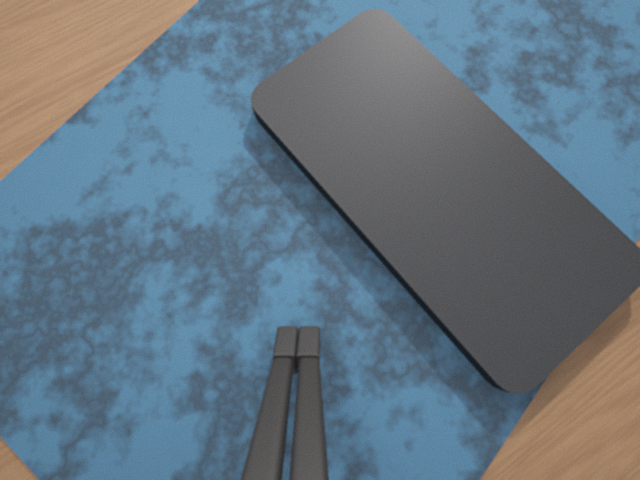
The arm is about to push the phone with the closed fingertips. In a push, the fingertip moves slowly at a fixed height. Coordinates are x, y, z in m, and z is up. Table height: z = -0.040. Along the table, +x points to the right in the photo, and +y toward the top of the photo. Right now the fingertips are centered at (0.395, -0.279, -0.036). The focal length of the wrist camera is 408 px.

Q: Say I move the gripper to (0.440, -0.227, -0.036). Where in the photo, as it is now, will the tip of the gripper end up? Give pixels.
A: (414, 201)

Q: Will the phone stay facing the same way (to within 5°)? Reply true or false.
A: true

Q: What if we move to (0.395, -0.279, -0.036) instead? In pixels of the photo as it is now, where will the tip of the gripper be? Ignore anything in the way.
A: (299, 335)

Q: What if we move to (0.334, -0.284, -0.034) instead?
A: (131, 350)

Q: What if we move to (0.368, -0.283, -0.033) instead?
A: (224, 348)
